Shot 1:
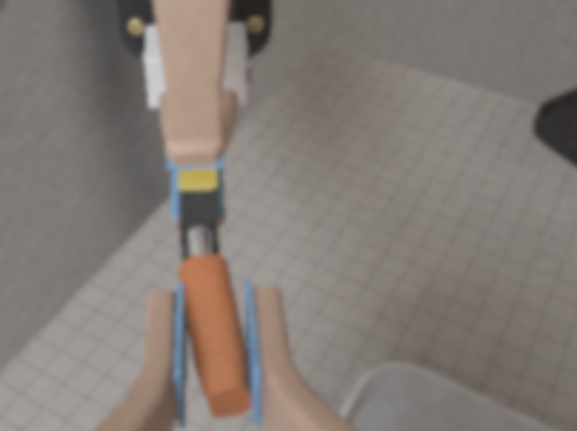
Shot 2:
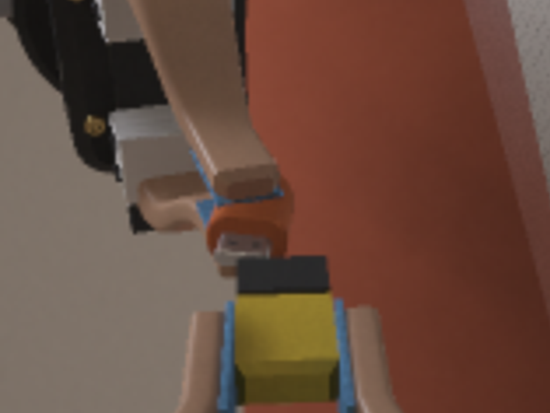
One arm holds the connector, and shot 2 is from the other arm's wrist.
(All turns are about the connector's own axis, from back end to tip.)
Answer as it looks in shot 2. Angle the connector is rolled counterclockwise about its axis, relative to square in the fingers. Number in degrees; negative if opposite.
-6
